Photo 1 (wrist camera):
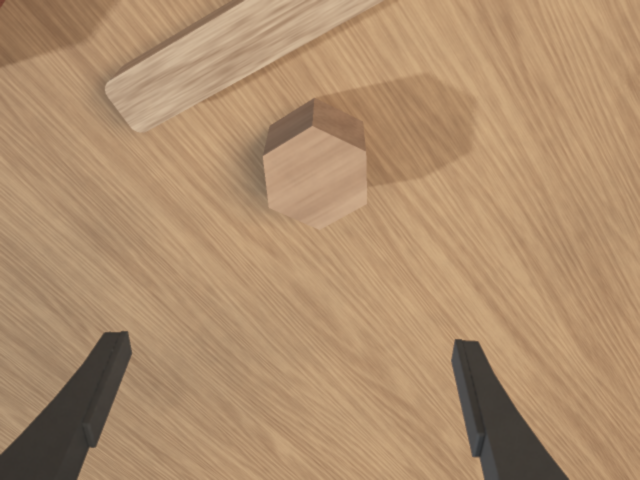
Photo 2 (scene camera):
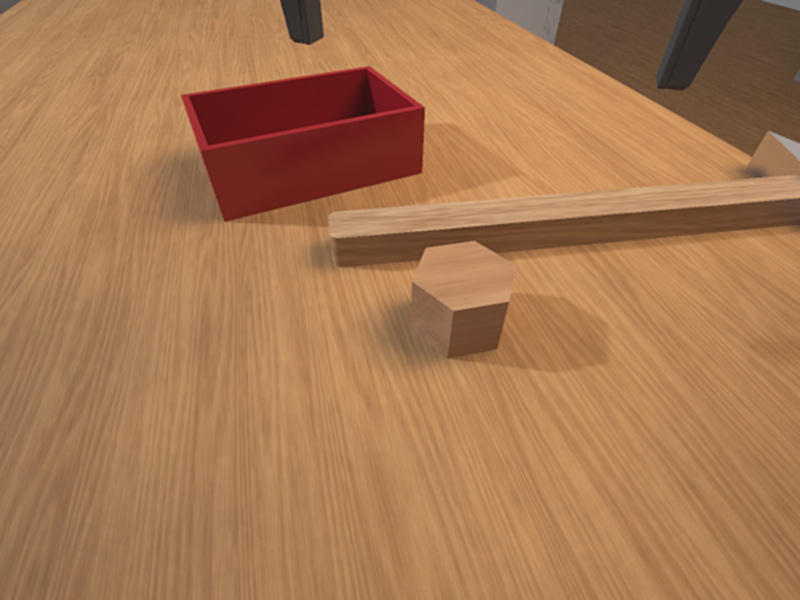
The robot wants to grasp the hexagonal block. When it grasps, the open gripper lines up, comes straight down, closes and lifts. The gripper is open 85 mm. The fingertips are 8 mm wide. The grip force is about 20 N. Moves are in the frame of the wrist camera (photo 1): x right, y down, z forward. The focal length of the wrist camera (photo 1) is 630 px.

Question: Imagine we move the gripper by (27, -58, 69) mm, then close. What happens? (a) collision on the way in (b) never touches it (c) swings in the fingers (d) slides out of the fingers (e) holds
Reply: e
